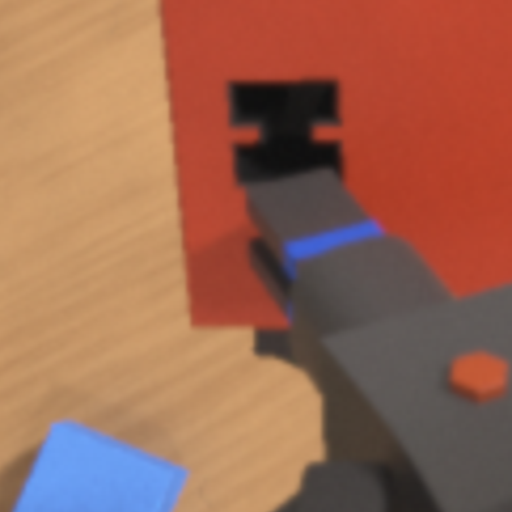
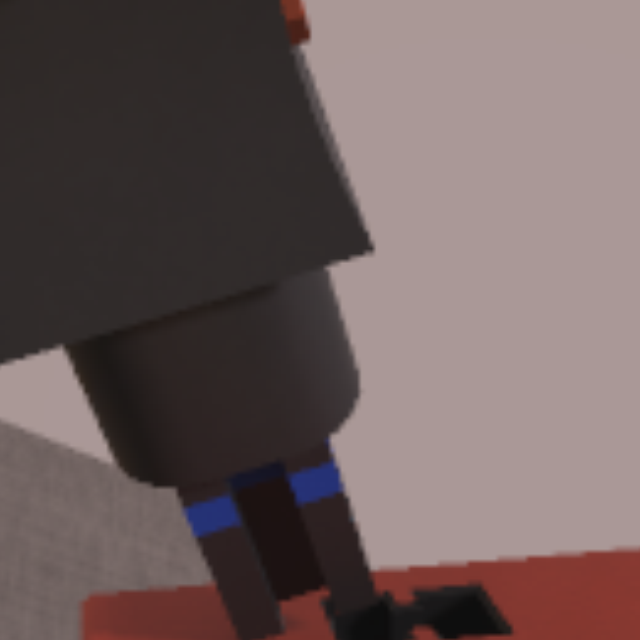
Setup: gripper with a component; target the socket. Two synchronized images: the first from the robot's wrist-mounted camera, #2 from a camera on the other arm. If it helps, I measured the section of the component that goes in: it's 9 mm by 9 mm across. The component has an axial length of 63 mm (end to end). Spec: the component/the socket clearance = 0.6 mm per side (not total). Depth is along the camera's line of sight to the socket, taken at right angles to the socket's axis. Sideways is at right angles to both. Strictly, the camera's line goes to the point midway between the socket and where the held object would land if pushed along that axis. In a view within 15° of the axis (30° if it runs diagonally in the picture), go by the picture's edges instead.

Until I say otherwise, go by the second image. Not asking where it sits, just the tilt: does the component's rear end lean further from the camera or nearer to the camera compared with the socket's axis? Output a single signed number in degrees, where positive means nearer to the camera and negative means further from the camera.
32
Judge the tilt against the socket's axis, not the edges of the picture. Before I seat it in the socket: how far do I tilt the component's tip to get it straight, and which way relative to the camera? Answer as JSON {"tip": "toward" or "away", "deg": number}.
{"tip": "toward", "deg": 32}
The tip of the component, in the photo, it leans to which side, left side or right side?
right
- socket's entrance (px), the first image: [286, 134]
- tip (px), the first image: [287, 214]
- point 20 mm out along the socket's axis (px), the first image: [252, 200]
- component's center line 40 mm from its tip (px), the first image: [474, 462]
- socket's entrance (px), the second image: [413, 614]
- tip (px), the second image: [298, 576]
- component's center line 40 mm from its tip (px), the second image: [103, 50]
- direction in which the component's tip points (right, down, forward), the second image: [0.16, 0.67, 0.72]
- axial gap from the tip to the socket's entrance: 3 mm
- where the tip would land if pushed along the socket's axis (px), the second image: [301, 625]
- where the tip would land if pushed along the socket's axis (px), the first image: [292, 203]
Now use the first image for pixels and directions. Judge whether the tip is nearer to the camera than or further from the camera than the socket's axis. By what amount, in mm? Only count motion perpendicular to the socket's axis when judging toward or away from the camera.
further, 6 mm
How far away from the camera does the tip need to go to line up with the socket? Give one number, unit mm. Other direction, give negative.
-6
